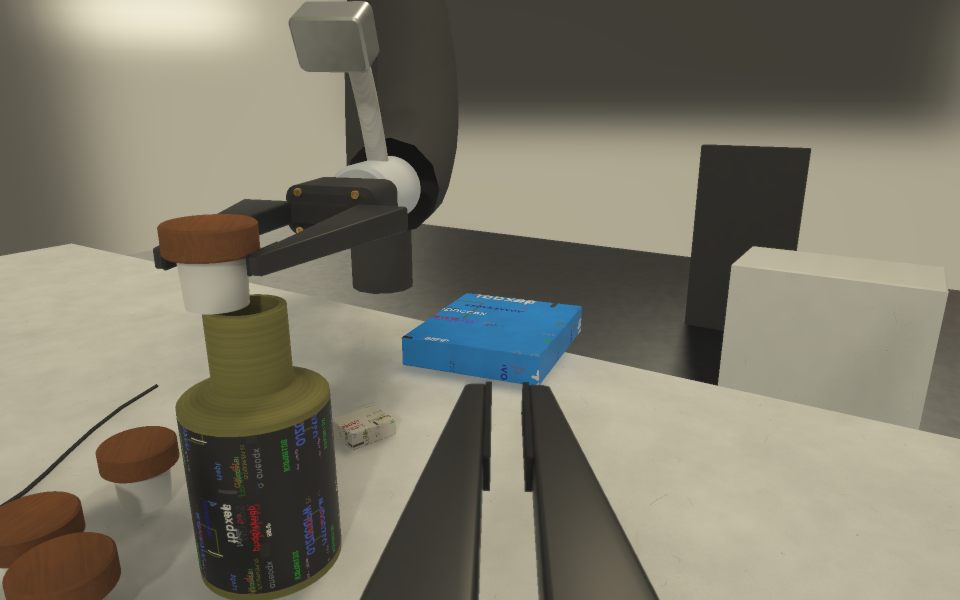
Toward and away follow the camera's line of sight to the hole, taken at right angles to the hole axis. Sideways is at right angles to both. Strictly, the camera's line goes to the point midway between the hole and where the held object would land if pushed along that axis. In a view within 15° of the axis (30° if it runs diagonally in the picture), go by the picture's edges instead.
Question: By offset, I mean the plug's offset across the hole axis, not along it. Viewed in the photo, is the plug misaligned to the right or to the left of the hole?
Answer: Left
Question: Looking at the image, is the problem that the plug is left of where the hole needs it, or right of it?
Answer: It's left of it.
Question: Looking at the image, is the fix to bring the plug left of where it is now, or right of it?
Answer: The fix is to bring it right.
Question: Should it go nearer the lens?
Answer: Yes
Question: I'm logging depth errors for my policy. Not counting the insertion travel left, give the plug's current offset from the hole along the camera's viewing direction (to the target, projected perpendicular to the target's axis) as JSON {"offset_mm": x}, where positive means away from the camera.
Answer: {"offset_mm": 4.3}
